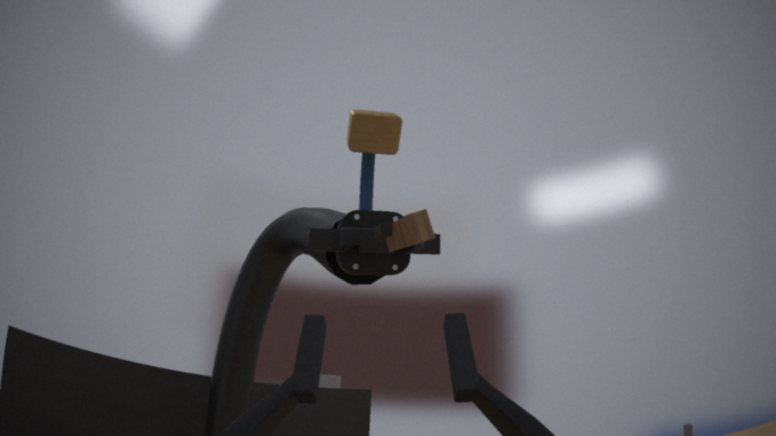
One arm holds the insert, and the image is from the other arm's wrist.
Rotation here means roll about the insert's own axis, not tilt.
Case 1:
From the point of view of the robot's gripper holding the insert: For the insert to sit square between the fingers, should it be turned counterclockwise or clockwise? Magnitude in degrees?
Counterclockwise, 19°
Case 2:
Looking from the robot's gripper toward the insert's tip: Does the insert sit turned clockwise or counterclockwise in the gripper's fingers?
Clockwise
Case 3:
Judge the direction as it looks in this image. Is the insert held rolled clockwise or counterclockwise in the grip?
Counterclockwise
